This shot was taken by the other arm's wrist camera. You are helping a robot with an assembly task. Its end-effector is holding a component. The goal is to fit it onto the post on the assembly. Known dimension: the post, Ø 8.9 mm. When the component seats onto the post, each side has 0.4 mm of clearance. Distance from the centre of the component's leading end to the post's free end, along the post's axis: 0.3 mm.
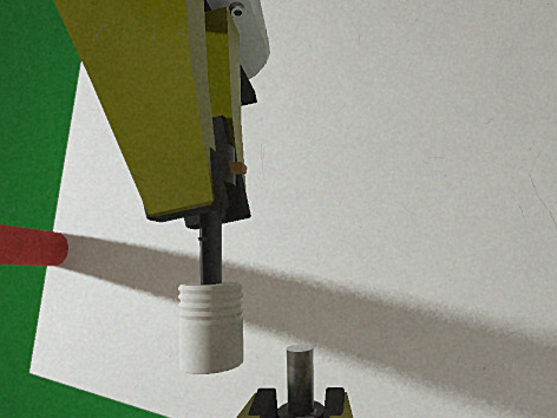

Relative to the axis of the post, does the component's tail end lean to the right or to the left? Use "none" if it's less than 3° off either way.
none
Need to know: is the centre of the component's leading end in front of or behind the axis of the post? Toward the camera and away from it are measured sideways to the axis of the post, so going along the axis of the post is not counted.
in front
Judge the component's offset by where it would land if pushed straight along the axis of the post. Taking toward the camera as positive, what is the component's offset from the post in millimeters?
11 mm
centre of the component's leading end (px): [212, 364]
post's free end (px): [299, 347]
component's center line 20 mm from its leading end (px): [211, 293]
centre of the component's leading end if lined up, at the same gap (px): [299, 346]
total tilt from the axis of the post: 1°
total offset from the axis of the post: 28 mm
